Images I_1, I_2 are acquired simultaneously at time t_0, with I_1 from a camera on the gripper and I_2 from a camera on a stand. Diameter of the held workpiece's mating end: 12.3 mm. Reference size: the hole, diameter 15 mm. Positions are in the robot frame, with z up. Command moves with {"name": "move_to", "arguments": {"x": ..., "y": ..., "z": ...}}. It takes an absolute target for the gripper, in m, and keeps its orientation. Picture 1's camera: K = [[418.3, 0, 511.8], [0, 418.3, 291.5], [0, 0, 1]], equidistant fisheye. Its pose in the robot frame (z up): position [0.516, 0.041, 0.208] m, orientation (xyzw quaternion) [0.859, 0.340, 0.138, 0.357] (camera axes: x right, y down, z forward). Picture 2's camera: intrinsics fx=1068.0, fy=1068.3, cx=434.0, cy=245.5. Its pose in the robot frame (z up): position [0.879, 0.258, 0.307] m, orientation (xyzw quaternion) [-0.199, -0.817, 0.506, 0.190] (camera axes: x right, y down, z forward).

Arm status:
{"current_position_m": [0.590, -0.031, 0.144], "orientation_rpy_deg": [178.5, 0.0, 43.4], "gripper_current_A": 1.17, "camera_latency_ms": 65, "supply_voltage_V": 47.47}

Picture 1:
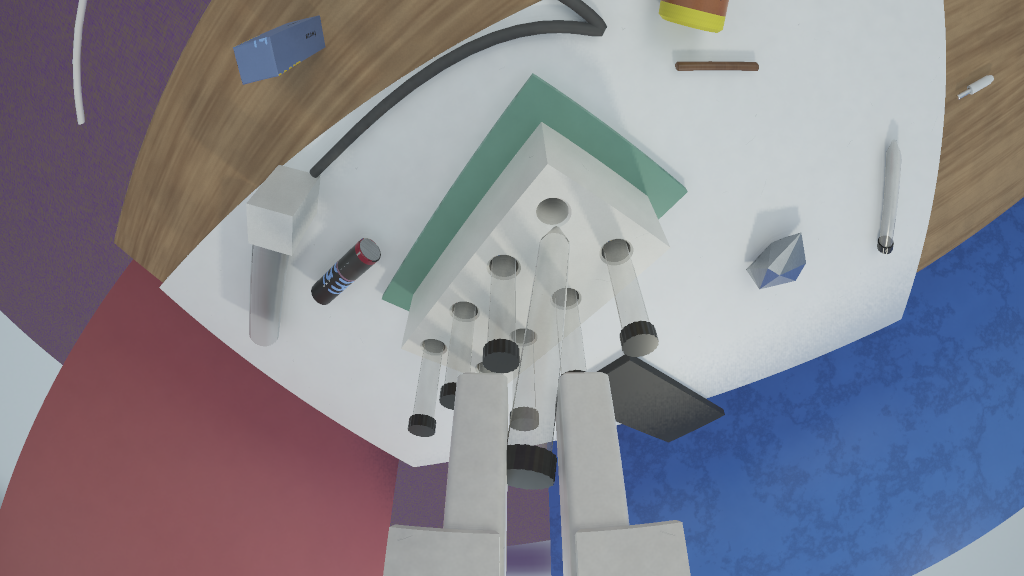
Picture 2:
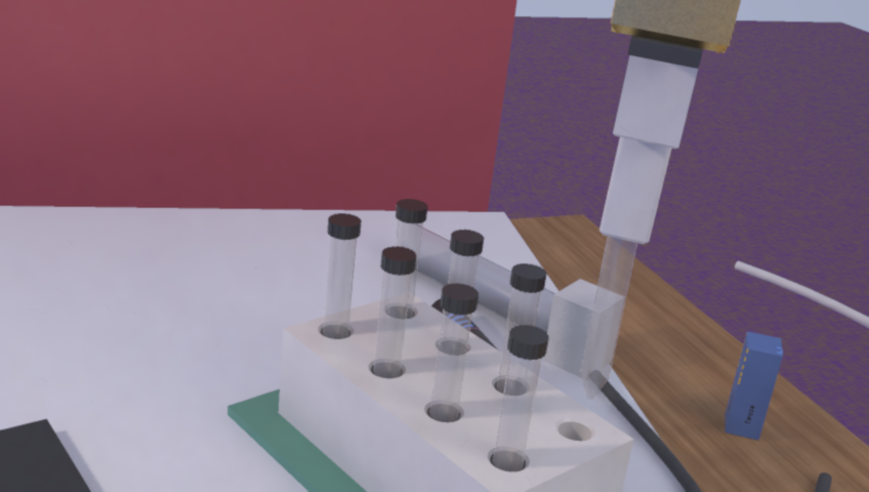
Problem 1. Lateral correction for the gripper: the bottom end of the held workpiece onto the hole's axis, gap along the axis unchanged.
{"name": "move_to", "arguments": {"x": 0.592, "y": -0.034, "z": 0.144}}
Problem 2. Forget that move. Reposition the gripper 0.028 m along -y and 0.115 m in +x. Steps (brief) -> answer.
Now at [0.590, -0.031, 0.144]
Move by [0.115, -0.028, 0.000]
x: 0.590 + 0.115 = 0.705
y: -0.031 - 0.028 = -0.059
z: 0.144 + 0.000 = 0.144
Answer: {"name": "move_to", "arguments": {"x": 0.705, "y": -0.059, "z": 0.144}}
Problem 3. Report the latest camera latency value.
65 ms
